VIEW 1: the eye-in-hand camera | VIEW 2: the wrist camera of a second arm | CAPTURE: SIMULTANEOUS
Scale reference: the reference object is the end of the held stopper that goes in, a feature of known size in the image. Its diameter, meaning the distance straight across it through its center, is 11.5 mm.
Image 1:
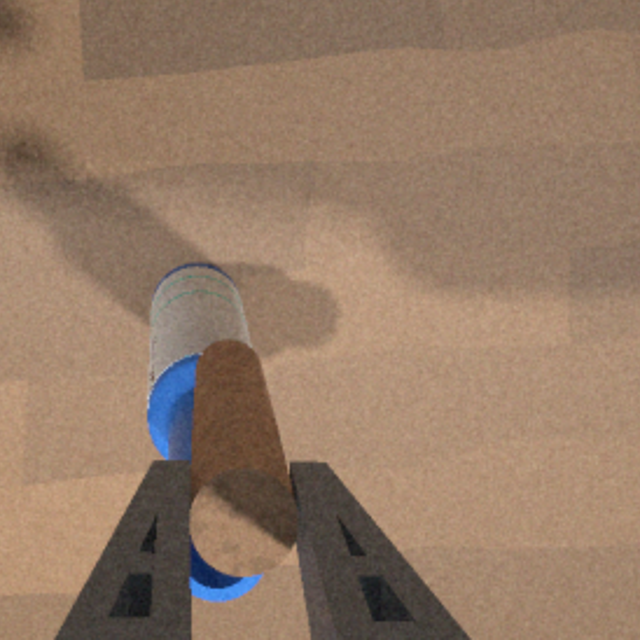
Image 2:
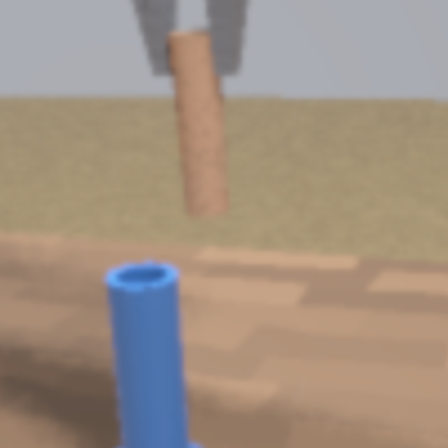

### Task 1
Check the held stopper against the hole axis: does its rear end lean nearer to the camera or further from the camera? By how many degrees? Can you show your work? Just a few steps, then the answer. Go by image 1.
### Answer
If it were straight, the held stopper would be seen about 22° from end-on
It's seen about 21° from end-on
Its rear end leans 22 - 21 = 1° nearer to the camera, so its tip points further from the camera
Answer: nearer, 1°

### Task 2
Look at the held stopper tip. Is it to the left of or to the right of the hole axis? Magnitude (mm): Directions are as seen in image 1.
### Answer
right, 4.8 mm

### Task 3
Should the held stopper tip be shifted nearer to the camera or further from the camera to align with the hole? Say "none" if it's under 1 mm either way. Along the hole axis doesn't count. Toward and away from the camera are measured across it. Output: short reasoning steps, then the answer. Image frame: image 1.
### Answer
Image 1: tip at (228, 372), hole at (218, 552)
Image 2: tip at (207, 211), hole at (141, 275)
Let g be the gap along the axis, d the offset away from image 1's camera, and s the offset to the right in image 1
s ≈ 4.8 mm
In image 1 it looks -24.0 mm out along the axis: 0.51 g + 0.86 d - 0.02 s = -24.0
In image 2 it looks 14.1 mm out along the axis: 0.94 g - 0.31 d - 0.14 s = 14.1
Solving: g = 5.5 mm, d = -31.0 mm
Answer: further
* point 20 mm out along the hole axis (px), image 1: (225, 634)
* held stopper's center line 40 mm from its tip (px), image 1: (242, 503)
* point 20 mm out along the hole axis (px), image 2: (134, 189)
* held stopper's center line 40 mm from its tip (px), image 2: (194, 49)
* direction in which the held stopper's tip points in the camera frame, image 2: [0.09, 0.97, 0.21]
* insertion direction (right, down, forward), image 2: [0.08, 0.97, 0.25]
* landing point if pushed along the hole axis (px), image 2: (208, 233)
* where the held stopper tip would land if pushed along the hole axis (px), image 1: (226, 358)
